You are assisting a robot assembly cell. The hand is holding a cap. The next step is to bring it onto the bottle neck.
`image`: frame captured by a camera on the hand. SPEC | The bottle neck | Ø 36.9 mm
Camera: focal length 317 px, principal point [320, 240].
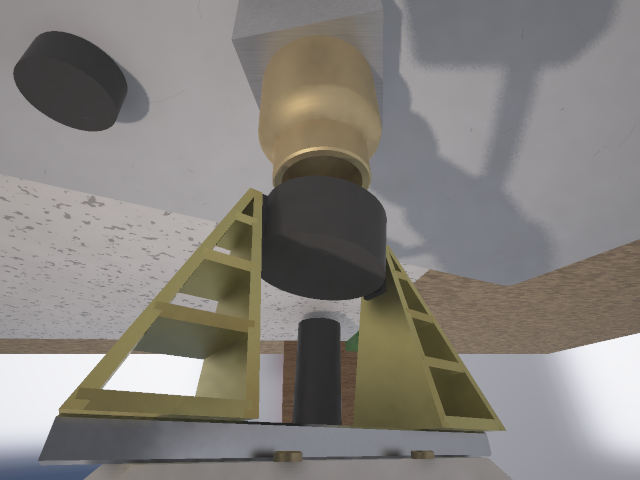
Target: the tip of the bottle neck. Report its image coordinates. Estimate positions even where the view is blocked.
[322, 184]
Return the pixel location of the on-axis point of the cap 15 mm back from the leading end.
[318, 256]
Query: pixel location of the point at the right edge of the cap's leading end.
[386, 224]
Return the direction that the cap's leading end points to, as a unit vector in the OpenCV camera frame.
[0.13, -0.82, 0.55]
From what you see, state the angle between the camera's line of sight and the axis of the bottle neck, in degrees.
51
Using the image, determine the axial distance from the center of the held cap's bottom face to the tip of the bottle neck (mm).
16.5
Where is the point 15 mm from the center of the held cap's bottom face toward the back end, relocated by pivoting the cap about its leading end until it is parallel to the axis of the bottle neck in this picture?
[326, 258]
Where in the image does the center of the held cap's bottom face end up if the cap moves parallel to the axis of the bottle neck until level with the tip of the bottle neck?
[323, 181]
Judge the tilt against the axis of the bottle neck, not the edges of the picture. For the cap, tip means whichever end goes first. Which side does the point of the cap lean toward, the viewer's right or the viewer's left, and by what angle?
The viewer's right, 9°
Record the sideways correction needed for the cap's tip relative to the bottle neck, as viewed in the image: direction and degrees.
Left, 9°
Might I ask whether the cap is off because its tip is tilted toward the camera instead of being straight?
No
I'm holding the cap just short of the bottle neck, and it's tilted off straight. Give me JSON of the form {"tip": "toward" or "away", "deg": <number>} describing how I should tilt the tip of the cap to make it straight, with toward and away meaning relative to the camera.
{"tip": "toward", "deg": 5}
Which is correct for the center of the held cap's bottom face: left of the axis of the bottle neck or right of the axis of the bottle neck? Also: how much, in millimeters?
0.4 mm right
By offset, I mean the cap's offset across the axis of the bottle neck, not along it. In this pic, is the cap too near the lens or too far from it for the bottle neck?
Too near
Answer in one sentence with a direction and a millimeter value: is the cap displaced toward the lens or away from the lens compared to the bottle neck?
It is displaced 1.6 mm toward the lens.
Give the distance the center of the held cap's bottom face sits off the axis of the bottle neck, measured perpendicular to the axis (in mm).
1.7
